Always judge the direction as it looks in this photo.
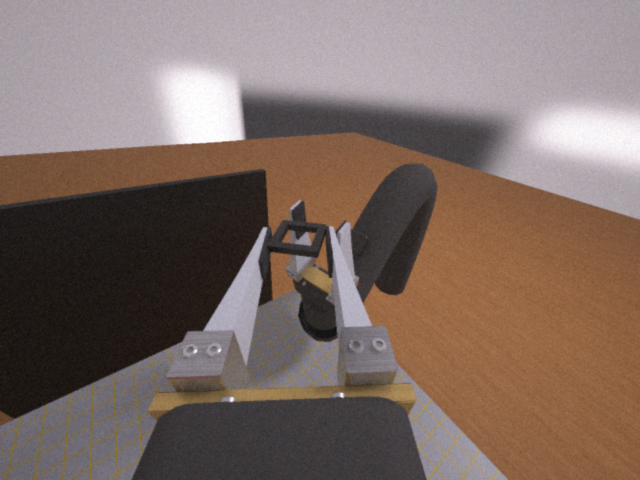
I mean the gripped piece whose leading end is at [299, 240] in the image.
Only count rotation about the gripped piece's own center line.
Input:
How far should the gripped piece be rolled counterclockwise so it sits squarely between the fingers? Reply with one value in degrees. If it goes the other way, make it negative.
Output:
13
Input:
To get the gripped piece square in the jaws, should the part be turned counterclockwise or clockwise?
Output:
counterclockwise
